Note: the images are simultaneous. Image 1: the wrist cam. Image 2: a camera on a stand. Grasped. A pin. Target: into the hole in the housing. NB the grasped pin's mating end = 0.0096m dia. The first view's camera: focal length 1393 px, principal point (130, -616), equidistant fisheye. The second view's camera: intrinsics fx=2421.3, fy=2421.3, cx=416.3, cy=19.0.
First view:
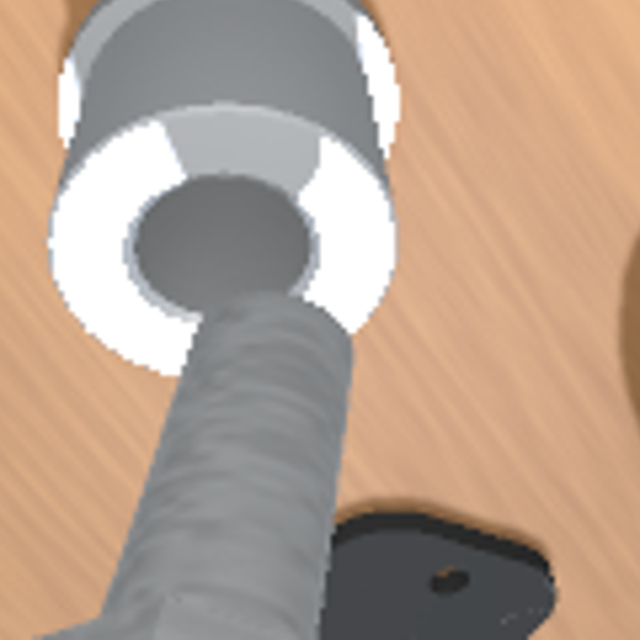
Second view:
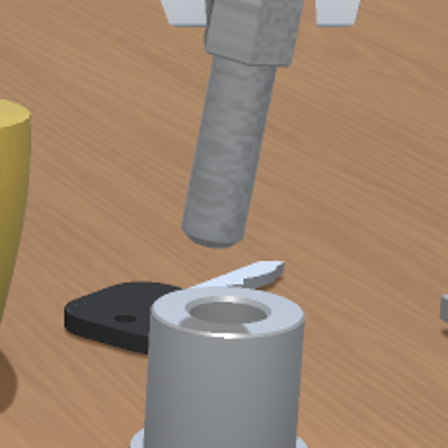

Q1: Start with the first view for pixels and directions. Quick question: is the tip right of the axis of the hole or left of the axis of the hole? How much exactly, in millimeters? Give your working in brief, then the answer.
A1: Tip at (274, 341), hole at (222, 254)
Gap along the axis ≈ 10.7 mm
Pushed straight in, it lands at (272, 251)
Its miss has a component of 50.2 px right
Scale that way ≈ 15.29 px/mm
Offset = 50.2 / 15.29 = 3.3 mm
=> right, 3.3 mm
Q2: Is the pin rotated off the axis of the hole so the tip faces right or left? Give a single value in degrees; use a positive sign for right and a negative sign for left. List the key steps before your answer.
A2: Tip at (274, 341)
20 mm back along its center line: (224, 561)
If it were straight, that would be at (278, 565)
The difference has a component of 53.6 px left
At about 21.49 px/mm, that's 53.6 / 21.49 = 2.5 mm
Its back end leans asin(2.5 / 20) = 7° that way, so its tip points right
=> 7
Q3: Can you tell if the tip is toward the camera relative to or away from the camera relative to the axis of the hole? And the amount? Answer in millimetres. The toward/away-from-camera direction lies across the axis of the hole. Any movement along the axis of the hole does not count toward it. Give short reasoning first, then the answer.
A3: The first view: tip at (274, 341), hole at (222, 254)
The second view: tip at (210, 240), hole at (228, 309)
Let g be the gap along the axis, d the offset away from the first view's camera, and s the offset to the right in the first view
s ≈ 3.3 mm
In the first view it looks 5.5 mm out along the axis: 0.54 g + 0.84 d - 0.03 s = 5.5
In the second view it looks 10.1 mm out along the axis: 0.95 g + 0.32 d + 0.02 s = 10.1
Solving: g = 10.6 mm, d = -0.2 mm
=> toward, 0.2 mm
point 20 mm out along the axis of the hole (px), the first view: (214, 438)
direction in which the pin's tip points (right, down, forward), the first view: [0.20, 0.06, 0.98]
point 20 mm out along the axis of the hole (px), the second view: (236, 181)
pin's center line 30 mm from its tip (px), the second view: (247, 49)
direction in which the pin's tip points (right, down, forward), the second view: [-0.20, 0.96, 0.20]
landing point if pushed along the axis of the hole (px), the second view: (206, 308)
